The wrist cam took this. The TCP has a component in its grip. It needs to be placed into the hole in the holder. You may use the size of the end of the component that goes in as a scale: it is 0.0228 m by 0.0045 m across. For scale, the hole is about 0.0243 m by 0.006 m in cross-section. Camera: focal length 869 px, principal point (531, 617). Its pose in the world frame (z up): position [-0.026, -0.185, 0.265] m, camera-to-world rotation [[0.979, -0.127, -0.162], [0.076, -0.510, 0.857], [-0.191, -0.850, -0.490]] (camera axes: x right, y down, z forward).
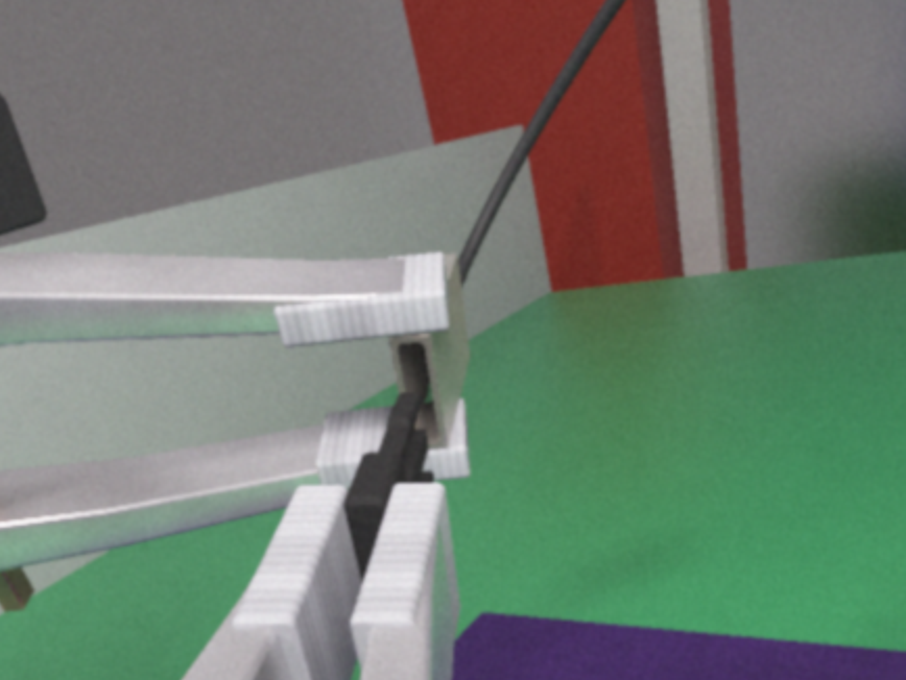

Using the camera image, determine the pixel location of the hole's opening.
(419, 395)

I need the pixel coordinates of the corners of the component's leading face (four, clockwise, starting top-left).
(398, 392), (421, 391), (434, 479), (413, 480)

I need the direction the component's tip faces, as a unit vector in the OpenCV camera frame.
[0.06, -0.67, 0.74]

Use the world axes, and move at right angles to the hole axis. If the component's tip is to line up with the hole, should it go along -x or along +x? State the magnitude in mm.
2.5 mm -x

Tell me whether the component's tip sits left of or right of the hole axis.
Right

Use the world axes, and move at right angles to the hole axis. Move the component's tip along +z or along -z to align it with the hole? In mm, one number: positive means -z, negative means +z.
-0.2

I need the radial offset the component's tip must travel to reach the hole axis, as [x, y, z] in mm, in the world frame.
[-2.5, 0.0, 0.2]

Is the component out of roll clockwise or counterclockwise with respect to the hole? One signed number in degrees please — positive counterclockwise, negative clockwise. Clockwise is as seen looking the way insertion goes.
-1

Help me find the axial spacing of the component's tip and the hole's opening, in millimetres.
19.8

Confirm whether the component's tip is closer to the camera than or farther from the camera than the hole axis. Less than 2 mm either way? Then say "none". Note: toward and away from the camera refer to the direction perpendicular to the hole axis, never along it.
none

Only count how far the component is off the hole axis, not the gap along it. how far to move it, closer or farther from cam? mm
farther, 1.1 mm

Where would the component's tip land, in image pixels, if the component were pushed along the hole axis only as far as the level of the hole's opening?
(430, 394)

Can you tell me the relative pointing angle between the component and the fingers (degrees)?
3

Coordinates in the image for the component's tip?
(417, 437)

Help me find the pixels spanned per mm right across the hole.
4.6

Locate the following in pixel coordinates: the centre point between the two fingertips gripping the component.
(382, 550)

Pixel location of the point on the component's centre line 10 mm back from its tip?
(409, 464)

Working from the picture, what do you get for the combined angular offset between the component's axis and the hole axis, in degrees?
2
